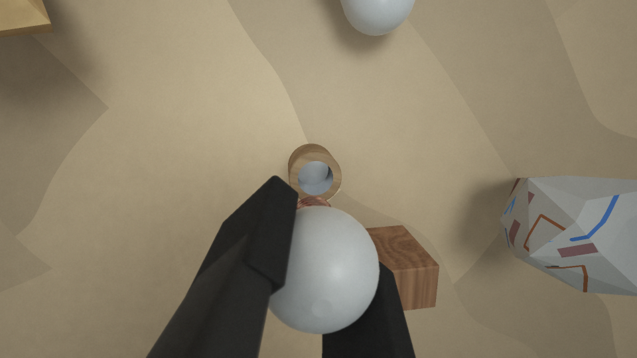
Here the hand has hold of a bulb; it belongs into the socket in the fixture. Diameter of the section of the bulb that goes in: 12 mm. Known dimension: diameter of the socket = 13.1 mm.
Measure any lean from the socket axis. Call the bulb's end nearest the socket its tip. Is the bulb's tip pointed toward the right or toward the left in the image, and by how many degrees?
Toward the right, 3°
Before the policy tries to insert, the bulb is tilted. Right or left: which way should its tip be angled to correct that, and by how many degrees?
Left, 3 degrees
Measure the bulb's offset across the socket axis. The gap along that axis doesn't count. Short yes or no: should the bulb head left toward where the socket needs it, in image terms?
No
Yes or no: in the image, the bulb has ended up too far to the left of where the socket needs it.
Yes
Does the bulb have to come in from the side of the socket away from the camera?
Yes
